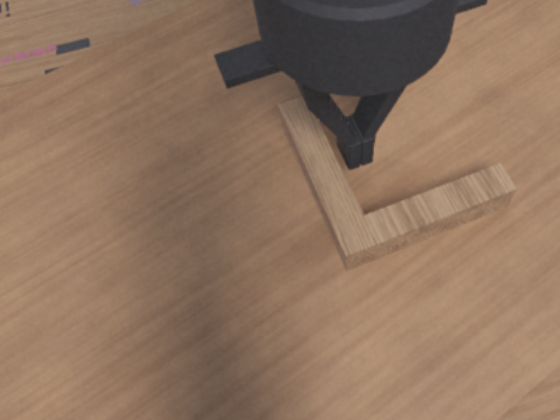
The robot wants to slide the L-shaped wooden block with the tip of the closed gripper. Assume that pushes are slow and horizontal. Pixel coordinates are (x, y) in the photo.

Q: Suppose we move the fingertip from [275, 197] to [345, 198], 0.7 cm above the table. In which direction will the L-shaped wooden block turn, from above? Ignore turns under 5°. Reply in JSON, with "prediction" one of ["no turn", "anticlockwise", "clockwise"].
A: {"prediction": "no turn"}
